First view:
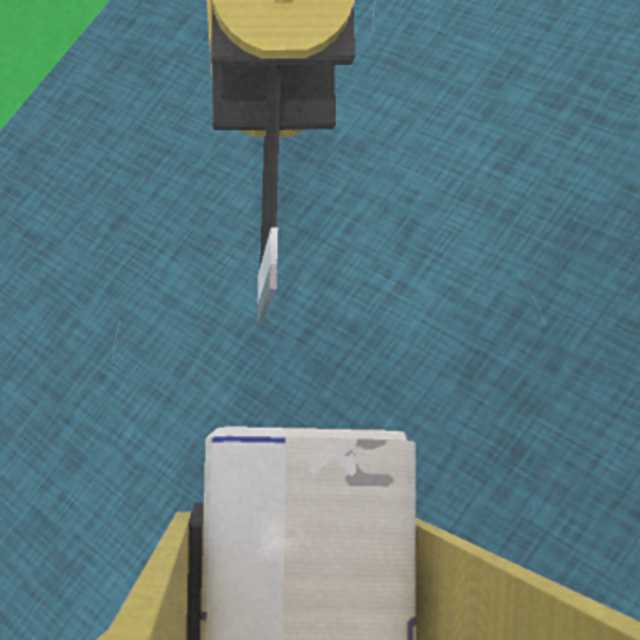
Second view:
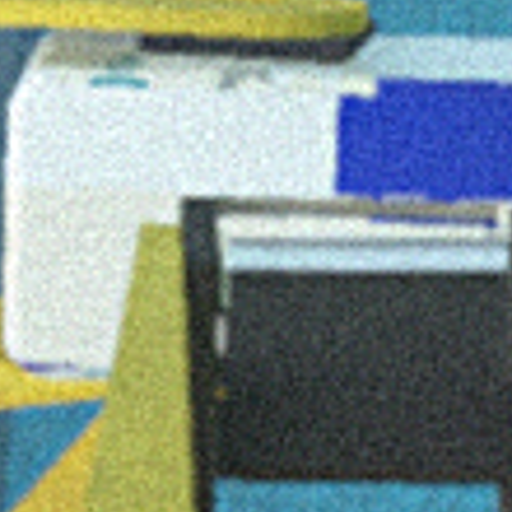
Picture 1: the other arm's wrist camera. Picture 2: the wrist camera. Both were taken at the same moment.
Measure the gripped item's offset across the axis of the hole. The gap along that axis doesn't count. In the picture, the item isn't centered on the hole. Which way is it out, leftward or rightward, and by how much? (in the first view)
Leftward, 2.5 mm
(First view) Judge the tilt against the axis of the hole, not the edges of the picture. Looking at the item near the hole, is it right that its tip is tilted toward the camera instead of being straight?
No
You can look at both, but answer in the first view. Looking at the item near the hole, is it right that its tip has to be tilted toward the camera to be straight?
Yes
